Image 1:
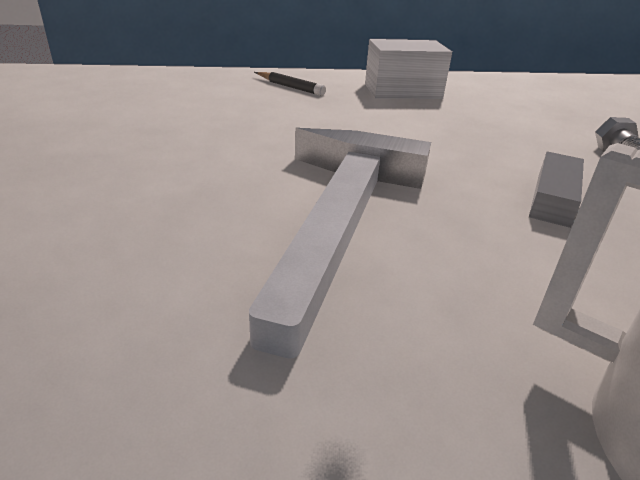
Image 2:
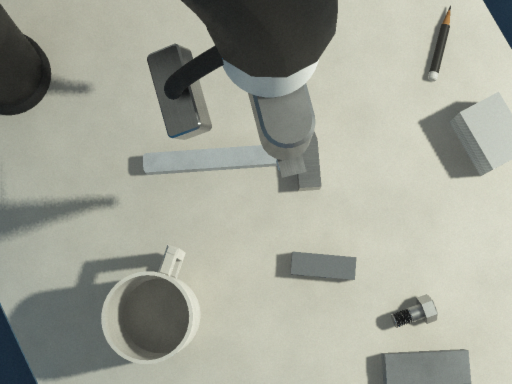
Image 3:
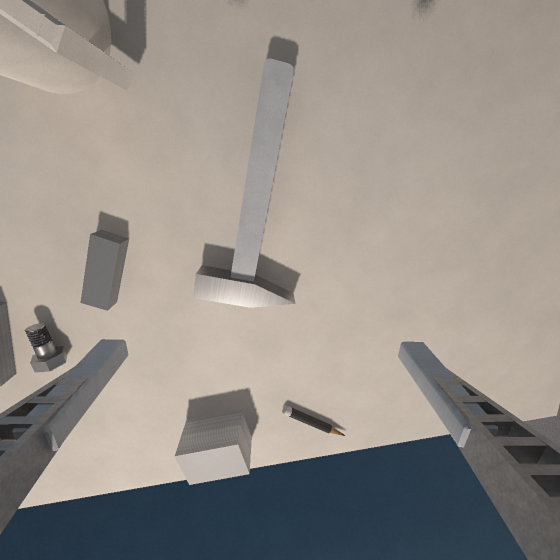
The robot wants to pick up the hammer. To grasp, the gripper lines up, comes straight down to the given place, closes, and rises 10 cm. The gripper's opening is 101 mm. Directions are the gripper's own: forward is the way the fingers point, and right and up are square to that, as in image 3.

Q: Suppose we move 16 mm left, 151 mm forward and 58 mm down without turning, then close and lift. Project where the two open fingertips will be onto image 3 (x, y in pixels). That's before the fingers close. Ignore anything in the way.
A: (196, 303) and (303, 304)

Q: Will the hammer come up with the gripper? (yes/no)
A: no

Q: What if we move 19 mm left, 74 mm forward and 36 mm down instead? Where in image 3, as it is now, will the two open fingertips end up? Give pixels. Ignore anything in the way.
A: (160, 326) and (314, 327)

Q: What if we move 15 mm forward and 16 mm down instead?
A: (149, 357) and (378, 358)

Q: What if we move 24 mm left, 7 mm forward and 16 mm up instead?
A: (62, 299) and (337, 303)

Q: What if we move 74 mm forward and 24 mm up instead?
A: (180, 236) and (353, 241)
